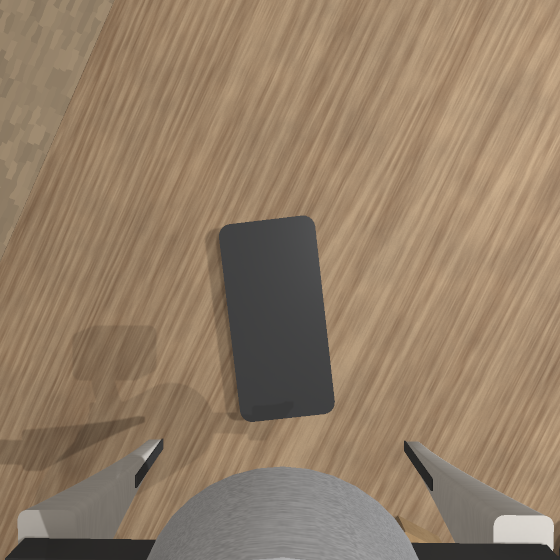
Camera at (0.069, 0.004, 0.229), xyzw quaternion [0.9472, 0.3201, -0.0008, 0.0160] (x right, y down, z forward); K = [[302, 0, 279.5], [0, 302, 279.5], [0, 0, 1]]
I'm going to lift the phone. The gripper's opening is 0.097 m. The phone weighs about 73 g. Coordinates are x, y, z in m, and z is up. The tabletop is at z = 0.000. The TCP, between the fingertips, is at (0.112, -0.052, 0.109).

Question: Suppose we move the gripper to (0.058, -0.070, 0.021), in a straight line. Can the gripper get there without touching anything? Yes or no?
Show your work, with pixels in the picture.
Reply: Path of the gripper's tip: (283, 444) to (206, 346)
Height above the table: 0.109 m to 0.021 m
Nothing is in the way.
Answer: Yes
